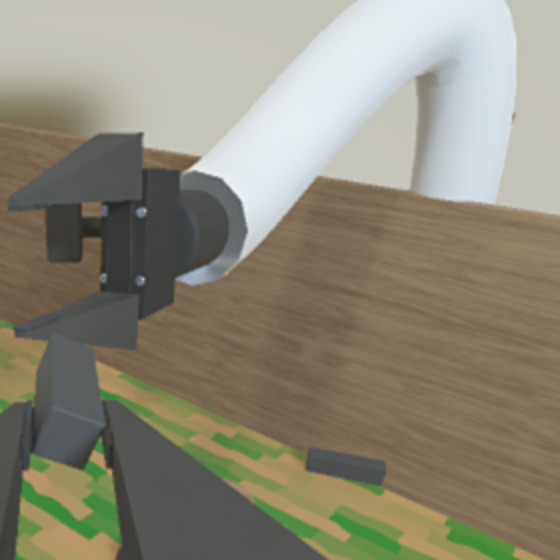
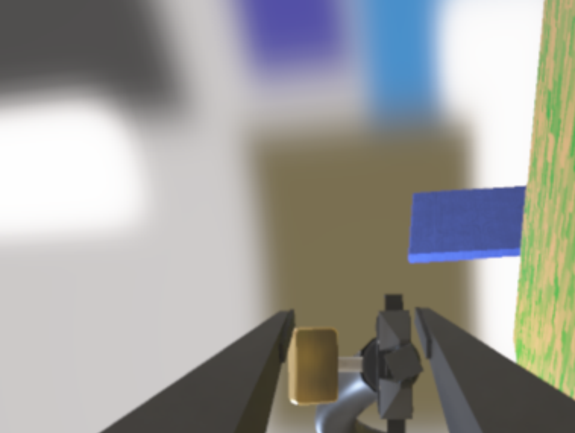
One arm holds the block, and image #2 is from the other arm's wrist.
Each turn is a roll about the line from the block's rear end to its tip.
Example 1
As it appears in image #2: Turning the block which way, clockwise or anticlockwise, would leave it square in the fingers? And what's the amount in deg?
23° clockwise
